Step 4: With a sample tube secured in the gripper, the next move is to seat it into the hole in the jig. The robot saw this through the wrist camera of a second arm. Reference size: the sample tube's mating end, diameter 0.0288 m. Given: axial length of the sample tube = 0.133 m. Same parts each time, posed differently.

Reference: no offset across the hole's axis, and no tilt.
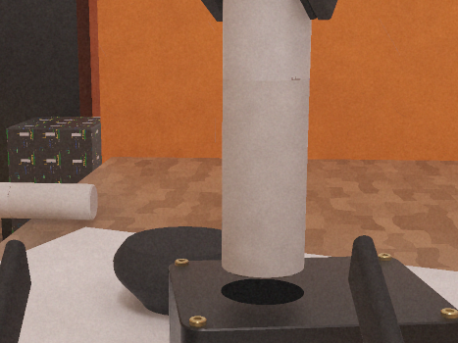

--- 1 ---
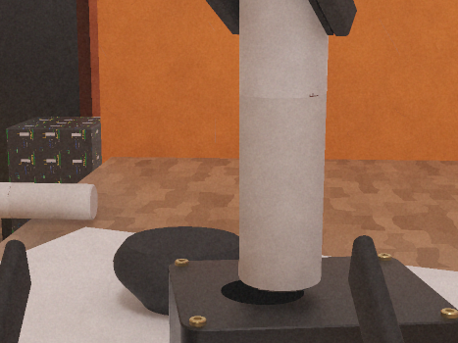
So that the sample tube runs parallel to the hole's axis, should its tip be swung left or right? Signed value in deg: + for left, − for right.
0

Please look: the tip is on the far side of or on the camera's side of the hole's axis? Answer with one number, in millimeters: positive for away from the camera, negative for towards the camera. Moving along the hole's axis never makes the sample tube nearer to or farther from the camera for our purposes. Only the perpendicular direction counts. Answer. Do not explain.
3
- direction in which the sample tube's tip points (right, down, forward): [0.02, 0.96, 0.28]

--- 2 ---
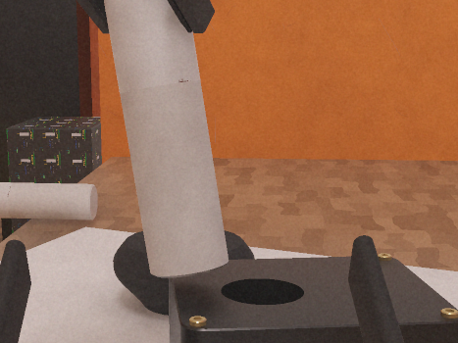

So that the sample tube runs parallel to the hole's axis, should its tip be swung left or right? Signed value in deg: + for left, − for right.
9

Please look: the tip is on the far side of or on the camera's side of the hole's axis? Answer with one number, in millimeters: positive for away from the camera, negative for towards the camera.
7
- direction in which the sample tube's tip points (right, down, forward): [0.16, 0.98, 0.13]

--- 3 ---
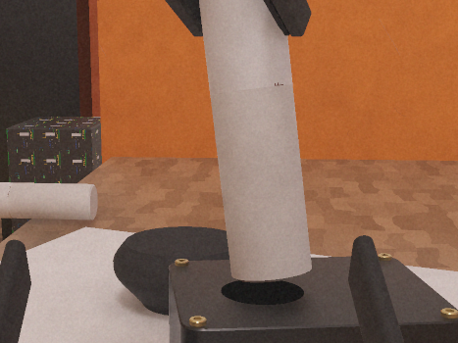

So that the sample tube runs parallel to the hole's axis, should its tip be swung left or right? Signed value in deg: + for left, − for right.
7

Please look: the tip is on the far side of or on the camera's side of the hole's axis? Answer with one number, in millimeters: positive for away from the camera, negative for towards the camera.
6
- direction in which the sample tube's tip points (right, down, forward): [0.12, 0.98, 0.12]

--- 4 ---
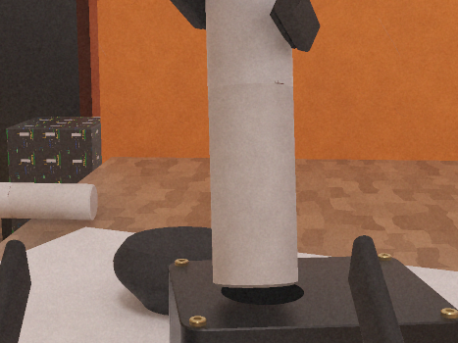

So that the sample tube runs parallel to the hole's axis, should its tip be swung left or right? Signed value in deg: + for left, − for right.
2

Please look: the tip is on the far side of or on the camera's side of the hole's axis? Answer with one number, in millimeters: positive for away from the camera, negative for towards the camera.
-11
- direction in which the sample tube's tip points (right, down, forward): [0.03, 1.00, 0.00]

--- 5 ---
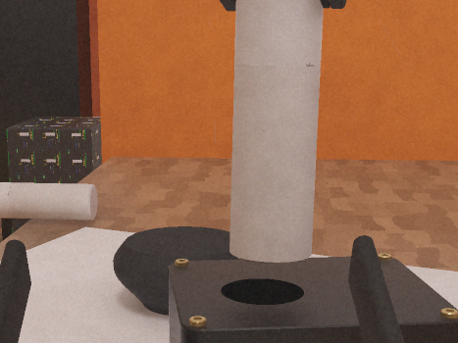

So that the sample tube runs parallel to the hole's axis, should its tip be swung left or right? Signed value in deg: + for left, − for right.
-1

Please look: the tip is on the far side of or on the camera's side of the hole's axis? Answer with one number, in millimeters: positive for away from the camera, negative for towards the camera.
3
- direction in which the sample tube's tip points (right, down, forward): [-0.01, 0.98, 0.20]

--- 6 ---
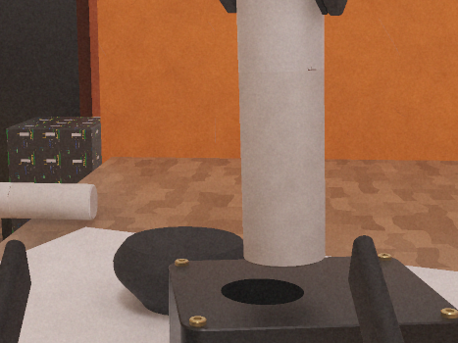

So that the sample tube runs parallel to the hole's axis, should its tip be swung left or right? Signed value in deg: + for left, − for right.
2

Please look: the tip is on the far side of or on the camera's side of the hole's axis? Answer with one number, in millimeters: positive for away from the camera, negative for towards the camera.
6
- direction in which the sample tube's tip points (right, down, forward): [0.05, 0.98, 0.21]

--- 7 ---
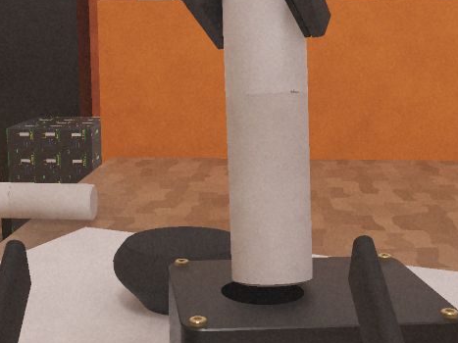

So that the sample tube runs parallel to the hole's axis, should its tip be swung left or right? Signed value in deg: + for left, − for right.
3

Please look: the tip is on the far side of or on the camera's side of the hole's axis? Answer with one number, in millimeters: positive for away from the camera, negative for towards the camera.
6
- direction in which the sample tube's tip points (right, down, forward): [0.04, 1.00, 0.09]
